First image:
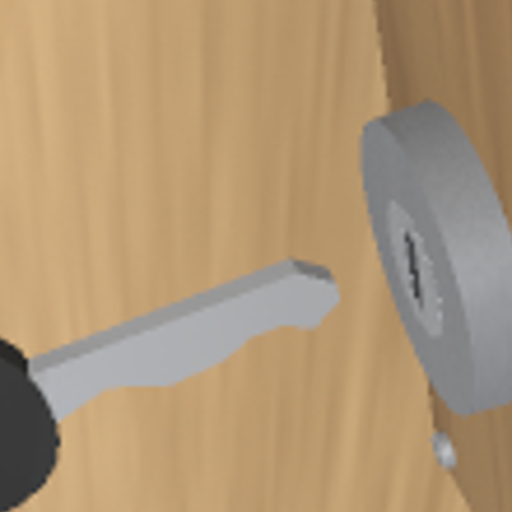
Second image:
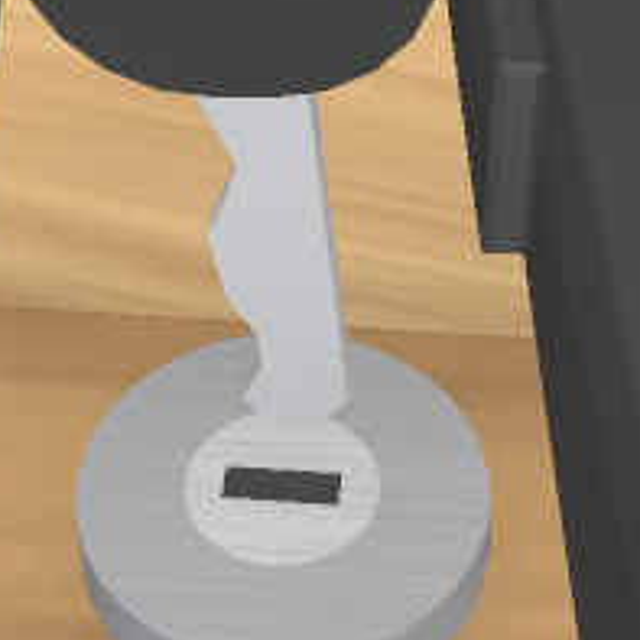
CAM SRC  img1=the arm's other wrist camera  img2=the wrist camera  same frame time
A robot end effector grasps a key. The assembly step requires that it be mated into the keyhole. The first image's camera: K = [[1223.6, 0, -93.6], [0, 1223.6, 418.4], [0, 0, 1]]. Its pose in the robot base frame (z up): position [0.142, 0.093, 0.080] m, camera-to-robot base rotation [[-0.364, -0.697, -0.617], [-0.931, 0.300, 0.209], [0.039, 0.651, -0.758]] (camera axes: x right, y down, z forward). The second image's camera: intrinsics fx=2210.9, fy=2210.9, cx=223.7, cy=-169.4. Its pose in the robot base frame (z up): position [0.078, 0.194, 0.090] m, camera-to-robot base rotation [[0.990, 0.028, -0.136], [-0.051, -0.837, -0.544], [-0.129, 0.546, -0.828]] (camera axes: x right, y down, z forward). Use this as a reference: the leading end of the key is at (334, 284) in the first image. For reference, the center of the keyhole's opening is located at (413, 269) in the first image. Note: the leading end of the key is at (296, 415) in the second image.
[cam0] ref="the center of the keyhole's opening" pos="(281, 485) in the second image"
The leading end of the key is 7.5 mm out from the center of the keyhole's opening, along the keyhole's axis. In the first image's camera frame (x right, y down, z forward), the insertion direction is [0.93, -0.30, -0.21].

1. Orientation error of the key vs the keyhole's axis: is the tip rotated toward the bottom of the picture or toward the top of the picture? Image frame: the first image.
up

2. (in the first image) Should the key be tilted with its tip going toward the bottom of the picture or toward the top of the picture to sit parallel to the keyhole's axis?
down

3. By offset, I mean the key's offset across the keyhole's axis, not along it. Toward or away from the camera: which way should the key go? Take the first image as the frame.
Away from the camera

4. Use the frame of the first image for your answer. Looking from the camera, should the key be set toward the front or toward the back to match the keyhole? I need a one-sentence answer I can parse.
It should be set toward the back.

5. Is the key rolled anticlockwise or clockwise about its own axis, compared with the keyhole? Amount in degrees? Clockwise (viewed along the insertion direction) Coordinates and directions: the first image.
1.4 degrees clockwise

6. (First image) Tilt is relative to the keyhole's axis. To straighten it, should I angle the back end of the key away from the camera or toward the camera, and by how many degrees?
Toward the camera, 2.7 degrees

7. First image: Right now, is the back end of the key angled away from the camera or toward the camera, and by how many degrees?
Away from the camera, 2.7 degrees
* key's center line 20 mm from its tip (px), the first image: (137, 358)
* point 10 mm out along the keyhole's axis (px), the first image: (309, 302)
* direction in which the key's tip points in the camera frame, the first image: [0.90, -0.35, -0.25]
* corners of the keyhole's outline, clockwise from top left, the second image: (226, 465), (342, 473), (338, 506), (221, 497)
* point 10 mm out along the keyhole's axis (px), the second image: (276, 387)
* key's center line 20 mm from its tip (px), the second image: (264, 199)
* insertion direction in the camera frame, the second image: [0.05, 0.84, 0.54]
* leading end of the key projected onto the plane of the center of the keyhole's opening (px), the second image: (300, 487)
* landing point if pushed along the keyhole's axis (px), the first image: (412, 258)

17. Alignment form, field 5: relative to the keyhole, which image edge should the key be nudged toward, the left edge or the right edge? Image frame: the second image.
Left edge

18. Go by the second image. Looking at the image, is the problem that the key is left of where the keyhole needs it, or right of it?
It's right of it.

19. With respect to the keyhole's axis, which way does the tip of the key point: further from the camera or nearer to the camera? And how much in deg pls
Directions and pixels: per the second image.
0.8 degrees nearer
